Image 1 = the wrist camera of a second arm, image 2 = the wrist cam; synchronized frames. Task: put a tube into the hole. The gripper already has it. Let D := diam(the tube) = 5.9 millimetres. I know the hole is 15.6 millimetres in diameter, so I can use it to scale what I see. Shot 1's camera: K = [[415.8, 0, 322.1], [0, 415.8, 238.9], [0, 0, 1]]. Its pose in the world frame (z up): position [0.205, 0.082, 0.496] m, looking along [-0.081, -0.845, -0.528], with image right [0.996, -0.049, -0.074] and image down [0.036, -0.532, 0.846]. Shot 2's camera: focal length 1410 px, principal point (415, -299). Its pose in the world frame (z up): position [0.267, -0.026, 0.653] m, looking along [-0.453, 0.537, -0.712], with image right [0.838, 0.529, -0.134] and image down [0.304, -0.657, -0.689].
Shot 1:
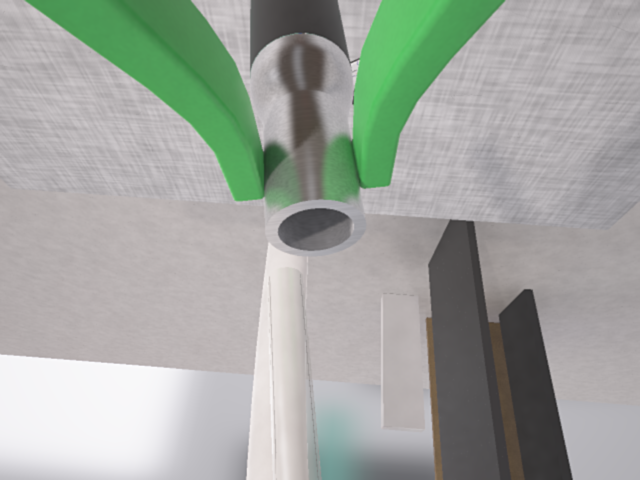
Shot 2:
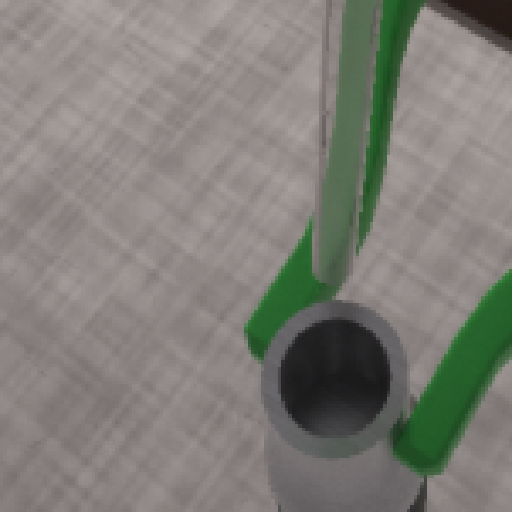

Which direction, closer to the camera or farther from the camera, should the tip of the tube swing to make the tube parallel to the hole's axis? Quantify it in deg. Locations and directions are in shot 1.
5 degrees closer
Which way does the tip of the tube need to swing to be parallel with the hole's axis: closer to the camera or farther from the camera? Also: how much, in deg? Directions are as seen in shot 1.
5 degrees closer
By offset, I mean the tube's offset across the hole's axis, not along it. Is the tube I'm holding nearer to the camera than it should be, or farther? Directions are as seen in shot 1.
It's nearer than it should be.
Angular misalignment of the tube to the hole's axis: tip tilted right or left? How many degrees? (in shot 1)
1 degree left
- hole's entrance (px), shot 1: (316, 231)
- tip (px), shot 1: (284, 277)
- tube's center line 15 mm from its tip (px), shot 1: (290, 364)
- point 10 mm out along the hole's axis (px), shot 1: (320, 274)
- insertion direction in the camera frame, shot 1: [-0.09, -0.84, 0.53]
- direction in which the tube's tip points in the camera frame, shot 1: [-0.11, -0.79, 0.61]
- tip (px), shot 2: (333, 263)
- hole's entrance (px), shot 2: (335, 377)
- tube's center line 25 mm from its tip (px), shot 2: (338, 186)
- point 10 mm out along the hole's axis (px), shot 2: (331, 358)
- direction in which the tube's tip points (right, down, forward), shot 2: [-0.07, 0.68, 0.73]
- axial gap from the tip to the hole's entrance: 0.015 m
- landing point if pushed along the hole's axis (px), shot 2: (337, 295)
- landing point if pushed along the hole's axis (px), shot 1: (281, 206)
